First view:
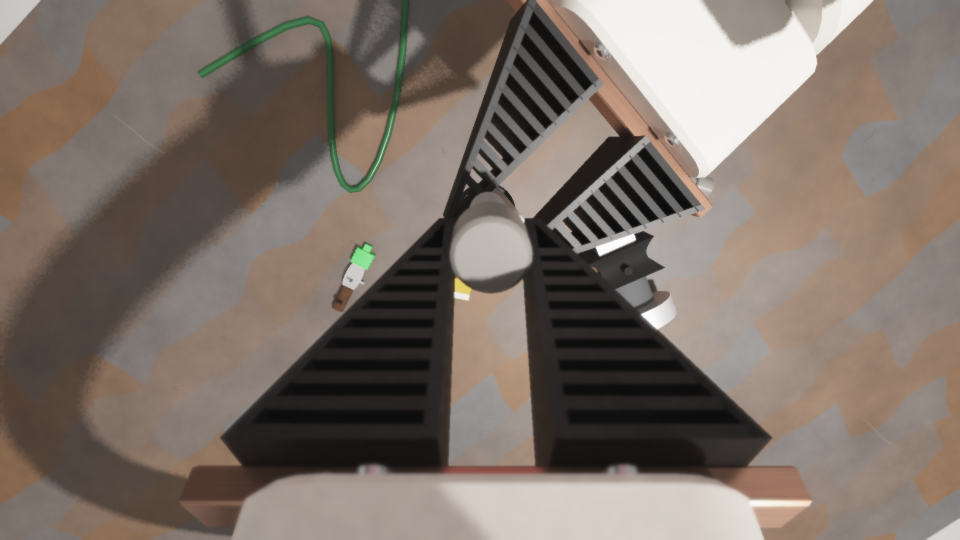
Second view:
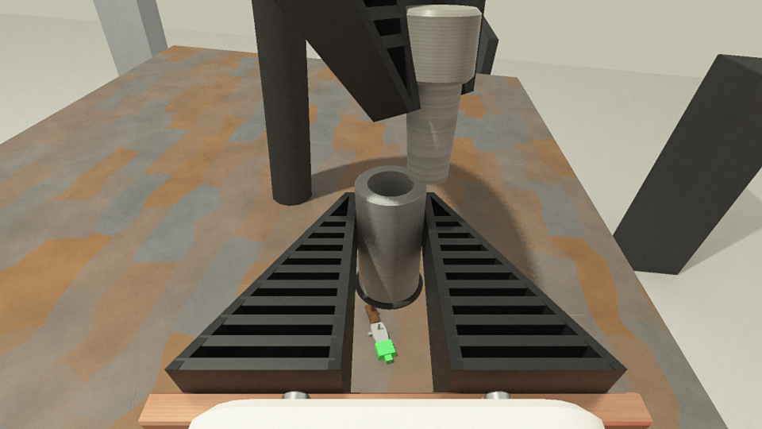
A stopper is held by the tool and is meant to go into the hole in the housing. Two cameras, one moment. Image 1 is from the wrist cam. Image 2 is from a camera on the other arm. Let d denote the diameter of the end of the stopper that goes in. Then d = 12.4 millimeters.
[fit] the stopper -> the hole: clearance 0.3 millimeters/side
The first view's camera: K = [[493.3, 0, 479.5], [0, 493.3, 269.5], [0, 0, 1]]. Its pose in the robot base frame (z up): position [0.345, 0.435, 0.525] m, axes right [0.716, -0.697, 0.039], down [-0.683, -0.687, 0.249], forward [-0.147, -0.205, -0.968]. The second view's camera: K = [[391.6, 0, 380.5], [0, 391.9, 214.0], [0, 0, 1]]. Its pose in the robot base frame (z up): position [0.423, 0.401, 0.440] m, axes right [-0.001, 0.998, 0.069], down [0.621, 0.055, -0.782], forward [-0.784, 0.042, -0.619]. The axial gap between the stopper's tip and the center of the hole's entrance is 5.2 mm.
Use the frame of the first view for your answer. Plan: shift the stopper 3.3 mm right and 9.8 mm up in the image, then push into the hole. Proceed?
Not yet. That move goes the wrong way. Tilt the stopper's rear end 4 degrees right and 4 degrees up in the image, pivoting on its tip. Move the stopper 3.3 mm right and 9.8 mm down in the image. Then push it straight in.
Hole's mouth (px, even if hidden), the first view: (497,238)
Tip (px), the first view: (488,209)
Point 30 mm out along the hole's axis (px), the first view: (511,269)
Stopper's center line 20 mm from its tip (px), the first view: (489,231)
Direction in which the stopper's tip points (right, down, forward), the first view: [0.00, -0.37, 0.93]
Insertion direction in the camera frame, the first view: [-0.08, -0.30, 0.95]
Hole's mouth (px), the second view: (390,183)
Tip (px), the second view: (427,175)
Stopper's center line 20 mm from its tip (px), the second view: (433,97)
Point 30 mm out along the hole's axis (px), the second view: (392,73)
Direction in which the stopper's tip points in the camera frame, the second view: [0.00, 0.85, 0.53]
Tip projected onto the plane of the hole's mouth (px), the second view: (425,192)
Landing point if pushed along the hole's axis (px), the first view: (486,206)
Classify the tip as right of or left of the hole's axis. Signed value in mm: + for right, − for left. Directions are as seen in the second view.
9.7
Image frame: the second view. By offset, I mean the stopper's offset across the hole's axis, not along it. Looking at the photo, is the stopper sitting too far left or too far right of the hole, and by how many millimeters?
Too far right, 9.7 mm
